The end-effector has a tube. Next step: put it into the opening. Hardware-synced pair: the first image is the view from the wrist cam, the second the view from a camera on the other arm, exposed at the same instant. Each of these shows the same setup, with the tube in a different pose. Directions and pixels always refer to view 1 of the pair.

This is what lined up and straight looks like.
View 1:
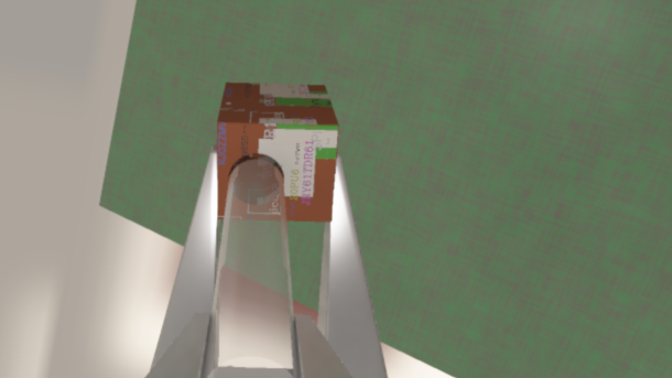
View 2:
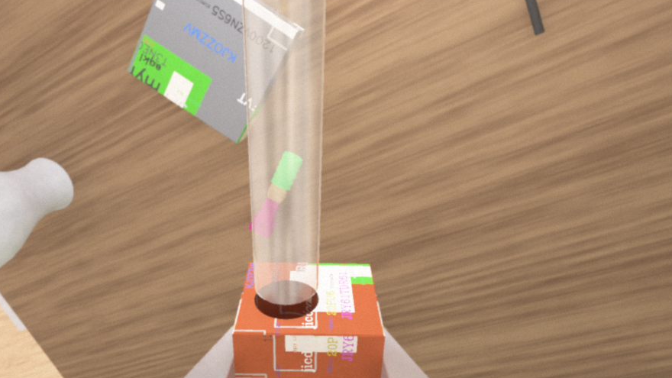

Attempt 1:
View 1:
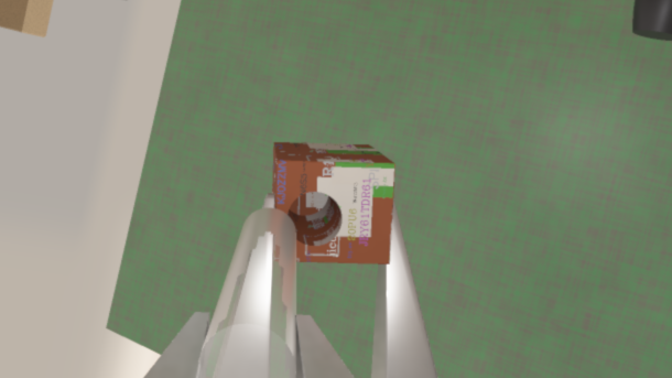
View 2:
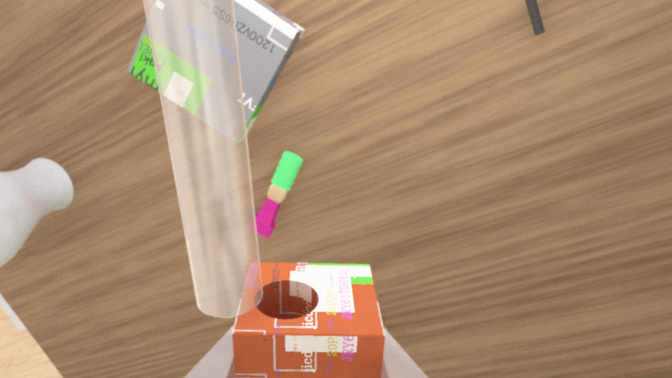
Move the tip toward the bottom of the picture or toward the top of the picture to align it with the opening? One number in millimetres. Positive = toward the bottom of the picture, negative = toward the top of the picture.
-4.8

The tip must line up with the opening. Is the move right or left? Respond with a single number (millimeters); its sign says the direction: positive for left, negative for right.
-17.2

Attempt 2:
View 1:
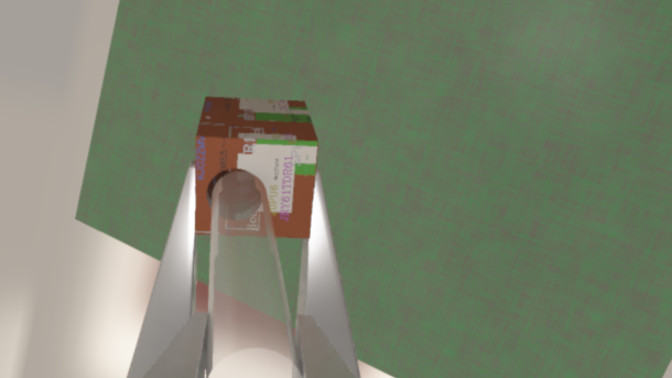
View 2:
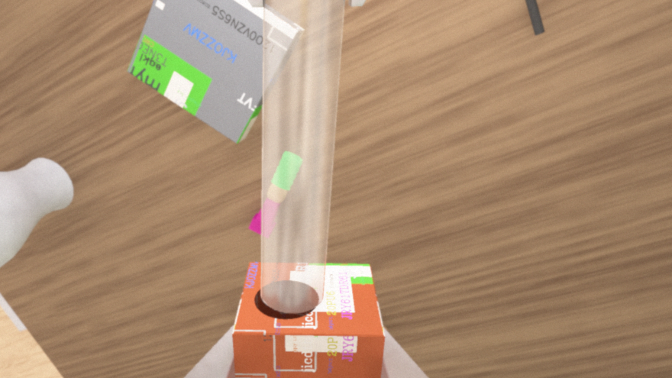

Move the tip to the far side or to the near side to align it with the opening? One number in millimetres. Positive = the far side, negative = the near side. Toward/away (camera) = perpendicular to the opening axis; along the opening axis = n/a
-0.1

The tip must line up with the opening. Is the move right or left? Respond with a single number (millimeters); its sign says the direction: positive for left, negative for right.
1.8

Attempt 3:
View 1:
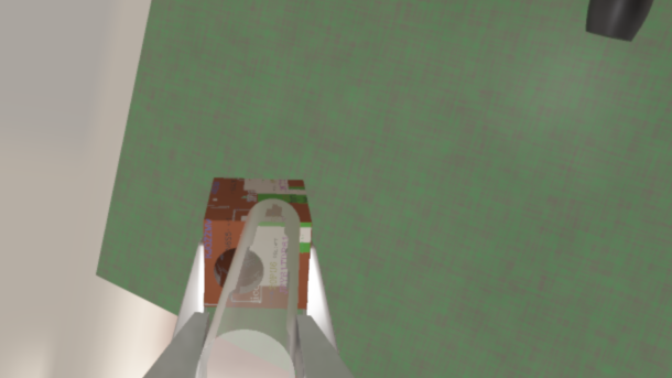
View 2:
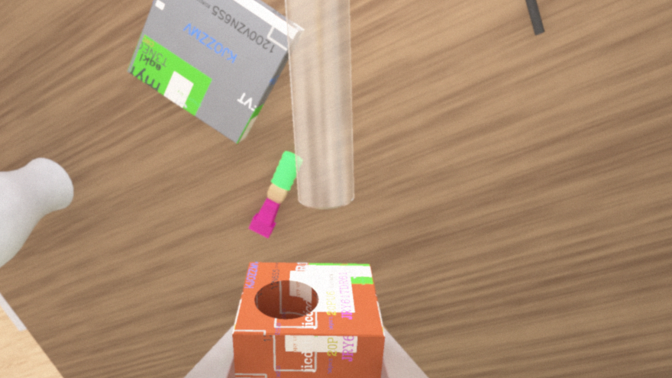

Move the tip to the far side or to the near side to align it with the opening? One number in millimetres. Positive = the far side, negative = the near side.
29.3

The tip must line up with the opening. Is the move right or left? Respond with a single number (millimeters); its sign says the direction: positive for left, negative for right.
13.0
